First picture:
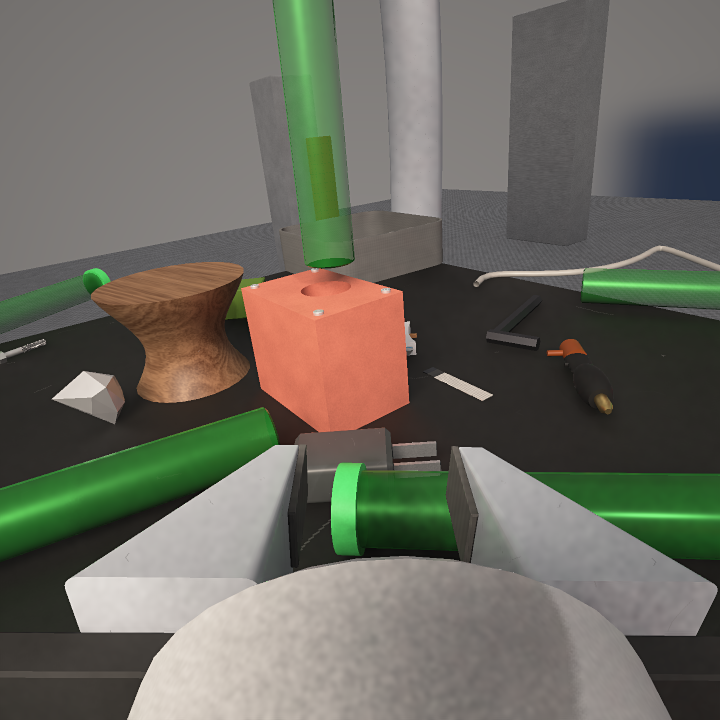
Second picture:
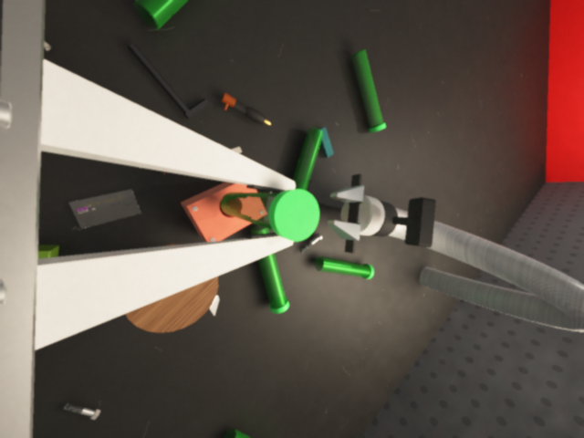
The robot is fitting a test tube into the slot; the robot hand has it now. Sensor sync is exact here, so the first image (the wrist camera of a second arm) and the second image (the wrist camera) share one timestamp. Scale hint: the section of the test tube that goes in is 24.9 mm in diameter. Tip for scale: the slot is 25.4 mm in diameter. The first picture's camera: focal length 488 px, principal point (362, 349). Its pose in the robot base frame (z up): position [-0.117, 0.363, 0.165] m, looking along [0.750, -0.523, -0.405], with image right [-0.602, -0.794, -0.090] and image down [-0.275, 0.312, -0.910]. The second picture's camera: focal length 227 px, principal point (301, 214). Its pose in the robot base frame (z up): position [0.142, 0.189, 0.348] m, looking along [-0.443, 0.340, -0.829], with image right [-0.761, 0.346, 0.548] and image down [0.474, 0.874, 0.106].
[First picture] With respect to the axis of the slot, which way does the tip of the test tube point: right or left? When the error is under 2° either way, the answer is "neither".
neither

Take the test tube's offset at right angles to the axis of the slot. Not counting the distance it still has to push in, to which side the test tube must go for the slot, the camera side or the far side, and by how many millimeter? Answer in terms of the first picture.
To the camera side, 2.2 mm.

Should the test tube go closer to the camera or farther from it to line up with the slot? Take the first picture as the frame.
Closer

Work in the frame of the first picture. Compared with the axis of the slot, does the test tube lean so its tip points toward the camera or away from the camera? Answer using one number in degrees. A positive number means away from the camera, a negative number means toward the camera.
-1
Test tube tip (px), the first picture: (330, 263)
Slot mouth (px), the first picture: (325, 288)
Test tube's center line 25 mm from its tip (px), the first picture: (324, 211)
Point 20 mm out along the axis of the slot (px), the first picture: (320, 249)
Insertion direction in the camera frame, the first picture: [0.09, 0.91, 0.41]
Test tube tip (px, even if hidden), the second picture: (232, 203)
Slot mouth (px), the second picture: (231, 206)
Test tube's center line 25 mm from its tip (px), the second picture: (239, 205)
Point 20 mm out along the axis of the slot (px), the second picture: (236, 207)
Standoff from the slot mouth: 12.1 mm
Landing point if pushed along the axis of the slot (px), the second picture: (229, 203)
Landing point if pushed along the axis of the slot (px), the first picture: (332, 286)
